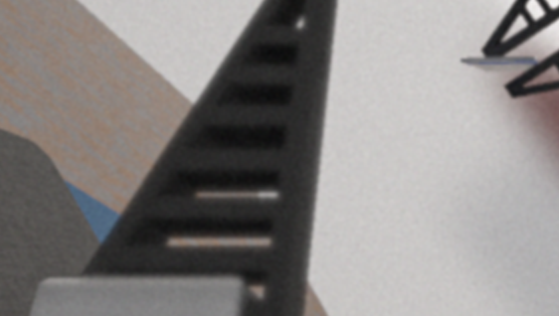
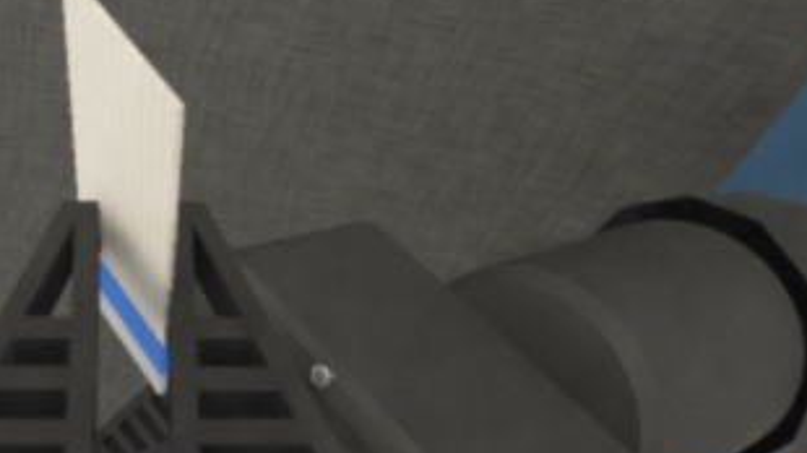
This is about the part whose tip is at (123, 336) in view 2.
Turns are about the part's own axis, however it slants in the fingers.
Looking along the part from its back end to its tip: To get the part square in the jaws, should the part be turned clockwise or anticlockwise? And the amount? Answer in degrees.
32° clockwise
